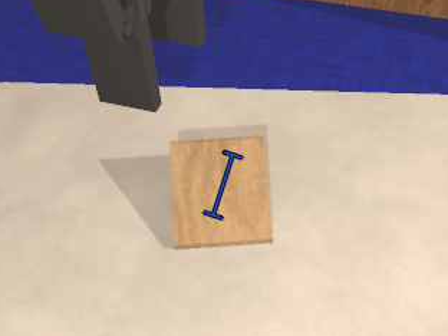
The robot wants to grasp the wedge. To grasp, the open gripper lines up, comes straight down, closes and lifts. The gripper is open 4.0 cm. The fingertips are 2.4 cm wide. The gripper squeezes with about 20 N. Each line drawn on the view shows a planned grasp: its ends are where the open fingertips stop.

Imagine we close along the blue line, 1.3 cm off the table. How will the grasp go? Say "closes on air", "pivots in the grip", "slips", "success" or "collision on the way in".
collision on the way in
